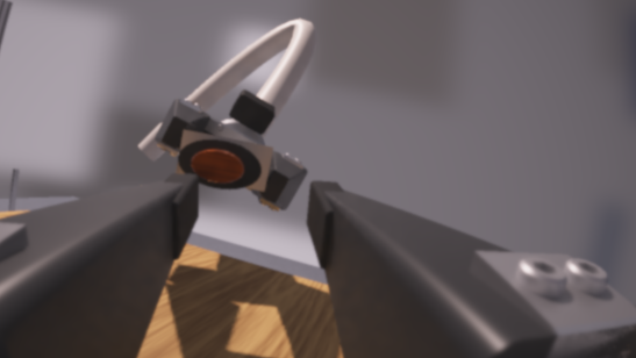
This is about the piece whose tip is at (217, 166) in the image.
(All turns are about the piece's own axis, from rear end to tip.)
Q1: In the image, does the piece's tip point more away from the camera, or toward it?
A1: Toward

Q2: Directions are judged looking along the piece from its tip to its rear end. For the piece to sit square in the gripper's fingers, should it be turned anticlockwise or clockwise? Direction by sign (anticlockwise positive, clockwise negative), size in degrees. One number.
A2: -18
